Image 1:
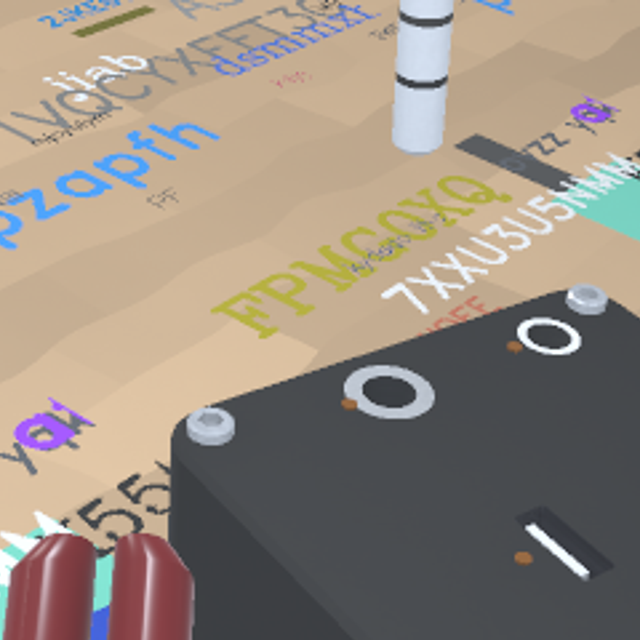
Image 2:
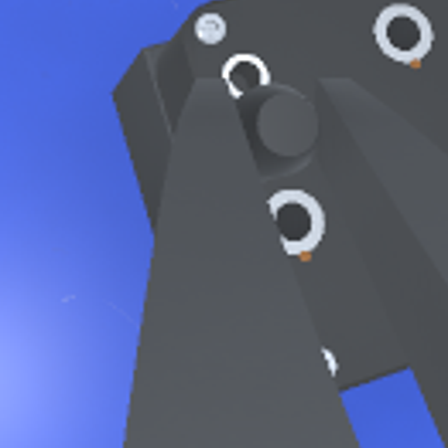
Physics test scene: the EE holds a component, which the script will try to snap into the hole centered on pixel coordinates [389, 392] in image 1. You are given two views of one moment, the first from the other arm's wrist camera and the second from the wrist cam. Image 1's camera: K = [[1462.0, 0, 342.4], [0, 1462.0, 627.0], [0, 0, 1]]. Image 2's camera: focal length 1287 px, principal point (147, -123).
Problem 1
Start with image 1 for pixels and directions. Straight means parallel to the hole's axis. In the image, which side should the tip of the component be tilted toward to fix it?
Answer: Left
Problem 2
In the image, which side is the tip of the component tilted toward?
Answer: Right
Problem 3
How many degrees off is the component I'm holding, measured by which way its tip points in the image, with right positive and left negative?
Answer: 4°
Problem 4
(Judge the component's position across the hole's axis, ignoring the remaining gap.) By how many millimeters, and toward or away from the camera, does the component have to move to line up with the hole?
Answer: 21.7 mm toward the camera.
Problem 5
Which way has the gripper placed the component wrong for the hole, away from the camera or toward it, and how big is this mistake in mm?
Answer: Away from the camera, 21.7 mm.
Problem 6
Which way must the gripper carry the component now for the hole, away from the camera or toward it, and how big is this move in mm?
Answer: Toward the camera, 21.7 mm.
